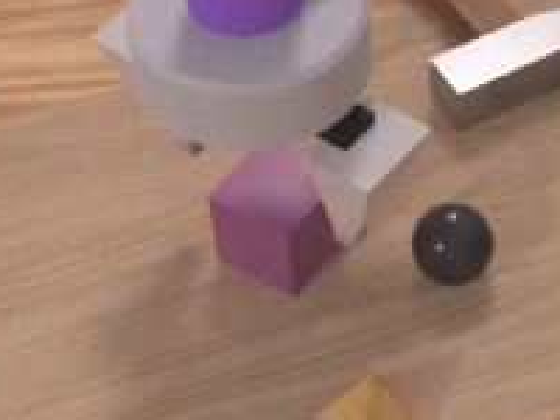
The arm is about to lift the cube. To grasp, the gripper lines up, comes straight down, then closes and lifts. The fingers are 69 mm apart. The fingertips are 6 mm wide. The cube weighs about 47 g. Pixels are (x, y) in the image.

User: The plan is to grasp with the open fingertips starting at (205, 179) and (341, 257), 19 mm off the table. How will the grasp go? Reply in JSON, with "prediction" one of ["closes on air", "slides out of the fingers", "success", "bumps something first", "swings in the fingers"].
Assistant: {"prediction": "success"}
